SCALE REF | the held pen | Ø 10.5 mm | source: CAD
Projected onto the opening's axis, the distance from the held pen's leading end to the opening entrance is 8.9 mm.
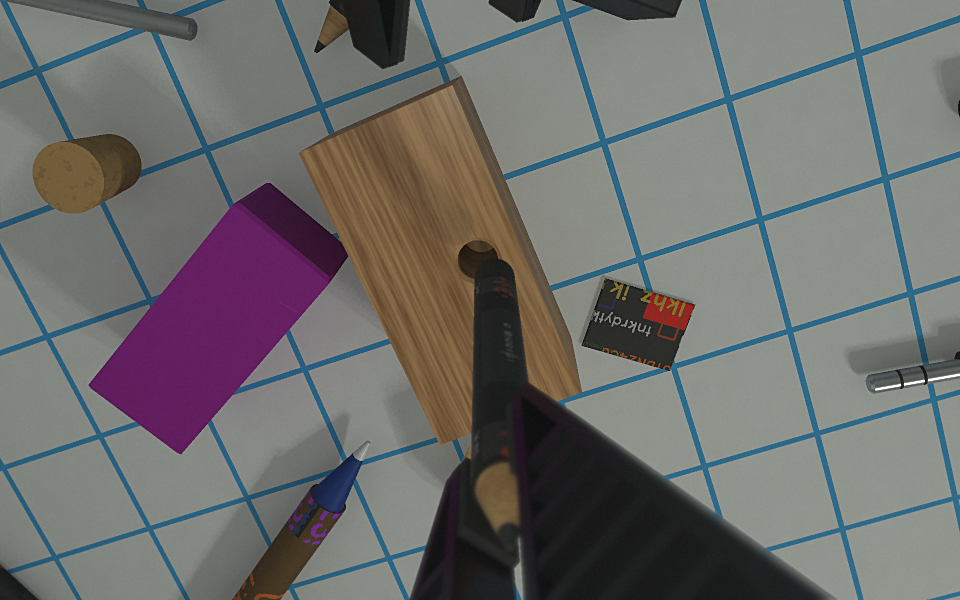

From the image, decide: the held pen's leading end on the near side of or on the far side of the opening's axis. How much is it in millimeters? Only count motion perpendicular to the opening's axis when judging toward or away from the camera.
1.4 mm to the far side
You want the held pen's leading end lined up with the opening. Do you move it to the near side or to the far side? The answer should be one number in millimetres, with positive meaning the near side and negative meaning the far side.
1.4
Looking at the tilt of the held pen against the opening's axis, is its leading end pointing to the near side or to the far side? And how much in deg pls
1° to the near side
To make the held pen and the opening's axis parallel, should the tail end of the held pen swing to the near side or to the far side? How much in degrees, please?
1° to the near side
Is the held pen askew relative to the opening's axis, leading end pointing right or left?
Left
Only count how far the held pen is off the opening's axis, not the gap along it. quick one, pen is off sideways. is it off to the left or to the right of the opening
to the right
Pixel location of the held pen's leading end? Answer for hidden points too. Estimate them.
[494, 276]
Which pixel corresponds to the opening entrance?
[477, 260]
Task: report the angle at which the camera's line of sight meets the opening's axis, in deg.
15
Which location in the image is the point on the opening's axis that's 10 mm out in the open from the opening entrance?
[476, 270]
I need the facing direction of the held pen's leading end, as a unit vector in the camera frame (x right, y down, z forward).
[0.00, -0.32, 0.95]
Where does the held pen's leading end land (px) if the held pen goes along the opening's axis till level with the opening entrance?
[495, 267]
